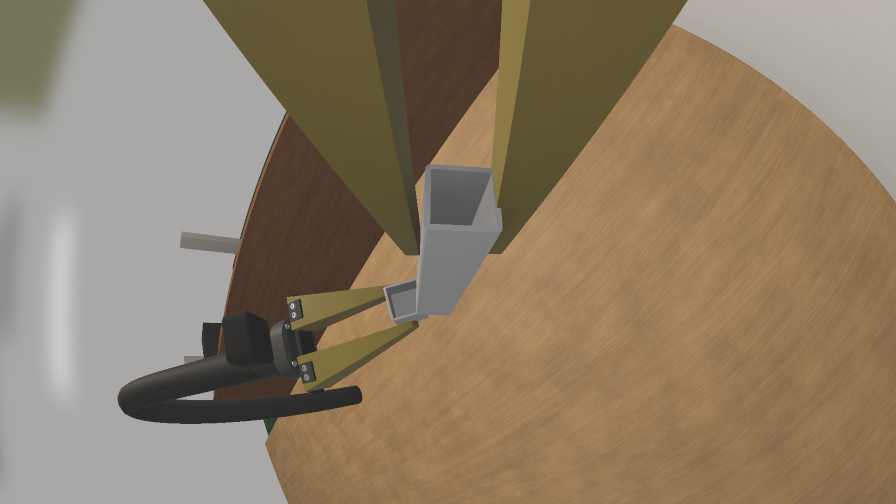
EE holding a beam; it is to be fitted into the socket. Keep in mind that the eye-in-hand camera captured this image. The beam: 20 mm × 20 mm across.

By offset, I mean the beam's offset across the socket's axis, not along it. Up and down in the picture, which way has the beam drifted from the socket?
Down
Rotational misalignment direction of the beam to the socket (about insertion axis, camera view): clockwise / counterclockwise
clockwise
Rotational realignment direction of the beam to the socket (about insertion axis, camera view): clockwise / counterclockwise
counterclockwise
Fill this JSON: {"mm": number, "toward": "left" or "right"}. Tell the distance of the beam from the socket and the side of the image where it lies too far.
{"mm": 20.3, "toward": "right"}
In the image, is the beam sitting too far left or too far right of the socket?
Right
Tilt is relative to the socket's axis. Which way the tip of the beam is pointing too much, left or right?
It points too much to the left.
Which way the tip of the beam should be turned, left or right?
It should be turned to the right.
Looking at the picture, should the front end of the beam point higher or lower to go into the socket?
higher
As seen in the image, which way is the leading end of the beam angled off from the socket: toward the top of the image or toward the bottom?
bottom
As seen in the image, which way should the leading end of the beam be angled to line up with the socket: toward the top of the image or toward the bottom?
top
